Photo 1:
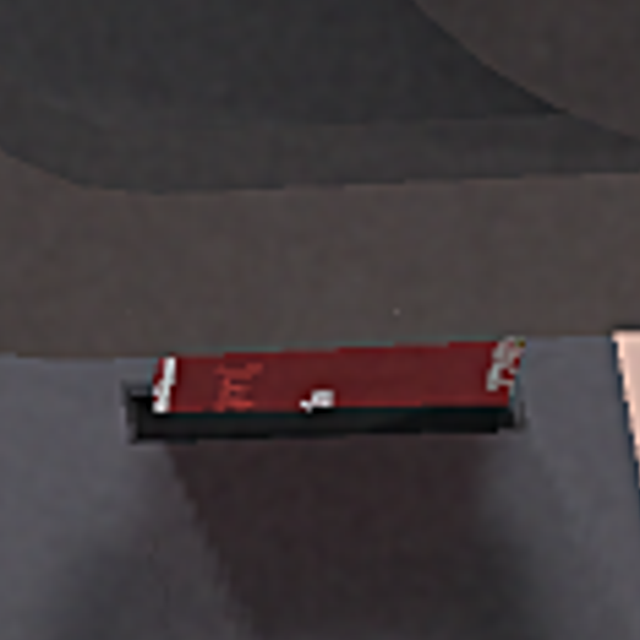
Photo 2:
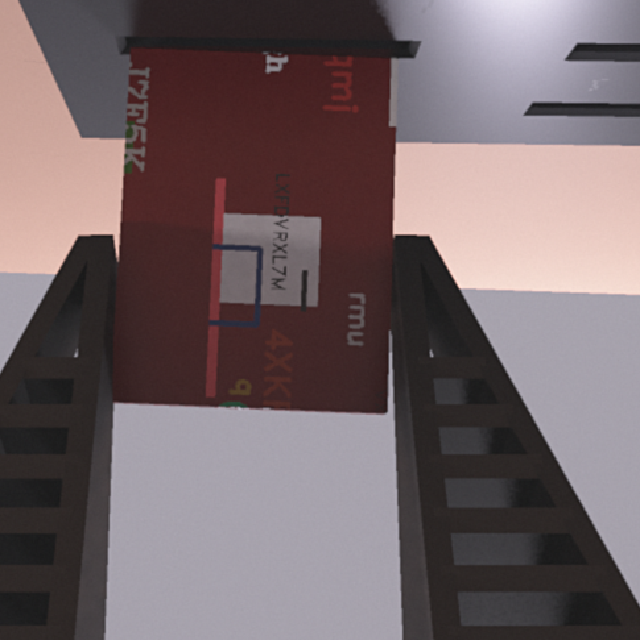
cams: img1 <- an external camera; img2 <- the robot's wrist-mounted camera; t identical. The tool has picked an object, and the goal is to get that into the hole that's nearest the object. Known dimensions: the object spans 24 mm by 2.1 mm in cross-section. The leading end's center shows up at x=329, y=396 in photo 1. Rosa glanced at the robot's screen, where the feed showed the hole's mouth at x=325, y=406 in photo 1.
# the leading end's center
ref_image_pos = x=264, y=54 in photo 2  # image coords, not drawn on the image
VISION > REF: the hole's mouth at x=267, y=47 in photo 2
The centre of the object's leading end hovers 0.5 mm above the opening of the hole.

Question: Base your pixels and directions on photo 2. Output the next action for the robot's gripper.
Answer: It's lined up and straight, so guide it straight in.
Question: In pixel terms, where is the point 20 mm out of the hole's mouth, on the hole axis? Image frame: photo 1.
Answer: x=359, y=232
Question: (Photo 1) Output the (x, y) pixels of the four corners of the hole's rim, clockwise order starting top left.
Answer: x=132, y=390, x=509, y=377, x=517, y=423, x=138, y=437
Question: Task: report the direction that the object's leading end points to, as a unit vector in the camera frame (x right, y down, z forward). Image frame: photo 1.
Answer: [-0.10, 0.62, 0.78]
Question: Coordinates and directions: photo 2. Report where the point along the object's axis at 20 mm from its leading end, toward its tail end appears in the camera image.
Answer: x=254, y=273
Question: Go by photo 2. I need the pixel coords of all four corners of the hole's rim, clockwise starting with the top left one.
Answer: x=123, y=38, x=413, y=43, x=408, y=56, x=126, y=52
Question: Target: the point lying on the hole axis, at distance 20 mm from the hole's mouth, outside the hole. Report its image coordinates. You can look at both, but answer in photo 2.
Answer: x=265, y=266
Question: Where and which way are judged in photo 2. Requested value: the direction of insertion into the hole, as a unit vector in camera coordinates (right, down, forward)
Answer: [0.01, -0.99, 0.14]
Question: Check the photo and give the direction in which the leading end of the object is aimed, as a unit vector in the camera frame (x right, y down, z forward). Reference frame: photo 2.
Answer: [0.04, -0.99, 0.14]
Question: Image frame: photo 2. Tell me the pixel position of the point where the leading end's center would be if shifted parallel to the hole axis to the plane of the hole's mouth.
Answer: x=264, y=49
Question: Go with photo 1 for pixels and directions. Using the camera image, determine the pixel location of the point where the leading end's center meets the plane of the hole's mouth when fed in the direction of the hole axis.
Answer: x=328, y=400
